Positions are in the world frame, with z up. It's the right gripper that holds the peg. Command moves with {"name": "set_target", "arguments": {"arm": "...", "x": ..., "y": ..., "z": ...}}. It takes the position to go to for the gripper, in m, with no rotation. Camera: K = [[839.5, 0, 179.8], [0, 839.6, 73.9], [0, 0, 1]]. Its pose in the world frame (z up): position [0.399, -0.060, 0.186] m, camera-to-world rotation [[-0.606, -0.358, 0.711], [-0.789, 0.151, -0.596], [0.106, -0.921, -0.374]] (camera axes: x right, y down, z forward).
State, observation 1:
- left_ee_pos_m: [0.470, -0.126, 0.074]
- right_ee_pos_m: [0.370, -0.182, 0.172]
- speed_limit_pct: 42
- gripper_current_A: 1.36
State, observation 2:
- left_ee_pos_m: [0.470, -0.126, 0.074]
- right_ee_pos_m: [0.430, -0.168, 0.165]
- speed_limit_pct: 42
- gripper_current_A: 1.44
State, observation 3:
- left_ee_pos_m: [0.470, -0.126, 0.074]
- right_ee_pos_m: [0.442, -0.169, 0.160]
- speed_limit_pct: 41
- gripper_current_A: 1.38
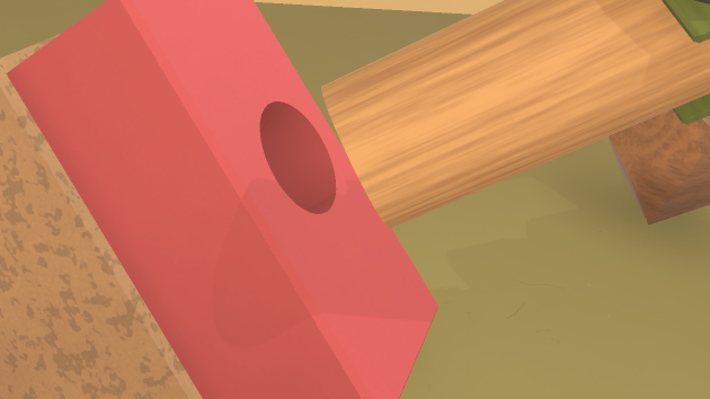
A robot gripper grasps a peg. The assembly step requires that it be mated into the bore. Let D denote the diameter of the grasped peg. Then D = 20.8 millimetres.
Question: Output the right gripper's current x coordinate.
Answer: 0.442 m
